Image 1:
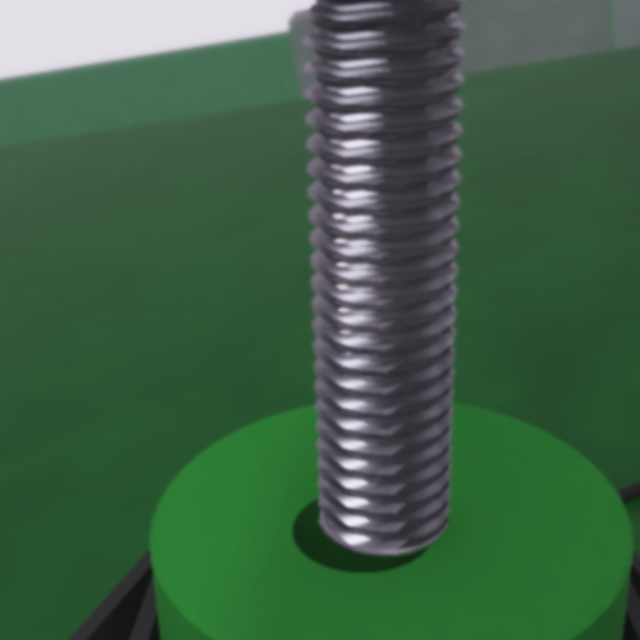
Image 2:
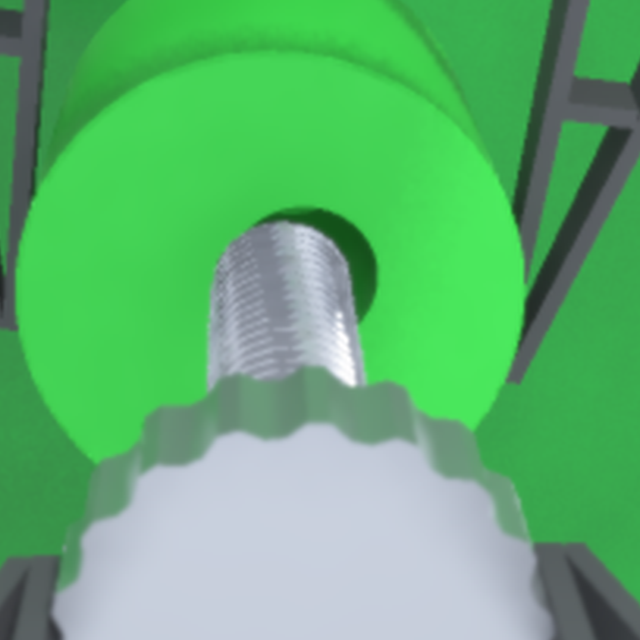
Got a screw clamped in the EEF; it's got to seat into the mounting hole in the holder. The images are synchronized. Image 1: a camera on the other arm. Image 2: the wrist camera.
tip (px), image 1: [384, 520]
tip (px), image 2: [280, 284]
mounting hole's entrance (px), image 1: [363, 528]
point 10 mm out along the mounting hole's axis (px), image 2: [307, 322]
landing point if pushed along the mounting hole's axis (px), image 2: [280, 282]
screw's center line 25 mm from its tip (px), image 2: [287, 408]
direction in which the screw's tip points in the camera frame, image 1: [0.01, 0.89, 0.45]
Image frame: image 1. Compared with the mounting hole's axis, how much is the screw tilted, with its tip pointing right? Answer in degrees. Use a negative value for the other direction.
0
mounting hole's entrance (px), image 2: [303, 278]
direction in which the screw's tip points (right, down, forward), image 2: [-0.03, -0.34, 0.94]
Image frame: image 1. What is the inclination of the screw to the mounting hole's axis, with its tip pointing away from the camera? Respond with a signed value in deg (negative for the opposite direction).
0
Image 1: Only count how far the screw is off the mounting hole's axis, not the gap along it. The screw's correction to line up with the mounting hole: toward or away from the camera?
Toward
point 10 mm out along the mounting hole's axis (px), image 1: [362, 432]
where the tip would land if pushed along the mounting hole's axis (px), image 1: [384, 523]
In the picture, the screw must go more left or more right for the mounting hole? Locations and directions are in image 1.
More left
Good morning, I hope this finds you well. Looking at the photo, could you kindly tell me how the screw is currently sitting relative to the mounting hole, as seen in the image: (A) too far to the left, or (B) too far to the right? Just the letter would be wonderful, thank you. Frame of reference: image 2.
A
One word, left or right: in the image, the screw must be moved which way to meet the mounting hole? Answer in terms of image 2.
right
